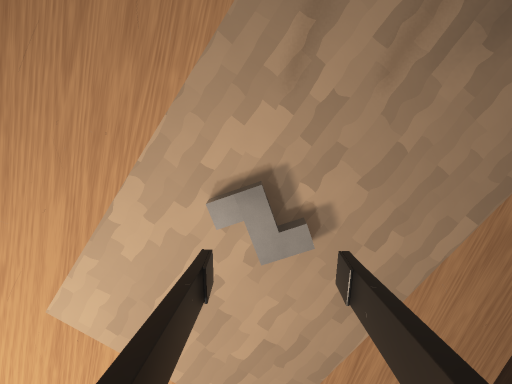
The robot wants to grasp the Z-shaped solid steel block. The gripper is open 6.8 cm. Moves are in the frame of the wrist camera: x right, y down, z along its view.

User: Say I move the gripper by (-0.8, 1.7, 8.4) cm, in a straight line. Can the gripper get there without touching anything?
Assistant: Yes

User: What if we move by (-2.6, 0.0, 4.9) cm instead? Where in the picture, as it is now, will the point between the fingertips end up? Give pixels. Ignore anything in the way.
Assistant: (235, 247)

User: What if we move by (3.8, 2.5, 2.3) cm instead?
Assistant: (332, 294)

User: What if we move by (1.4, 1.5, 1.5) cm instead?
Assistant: (296, 284)

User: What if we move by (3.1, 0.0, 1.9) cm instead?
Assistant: (323, 257)

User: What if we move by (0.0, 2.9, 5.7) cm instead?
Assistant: (269, 283)

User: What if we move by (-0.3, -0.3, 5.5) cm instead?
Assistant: (265, 242)

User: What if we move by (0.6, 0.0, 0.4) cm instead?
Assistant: (285, 263)

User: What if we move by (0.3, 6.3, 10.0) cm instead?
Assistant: (270, 302)
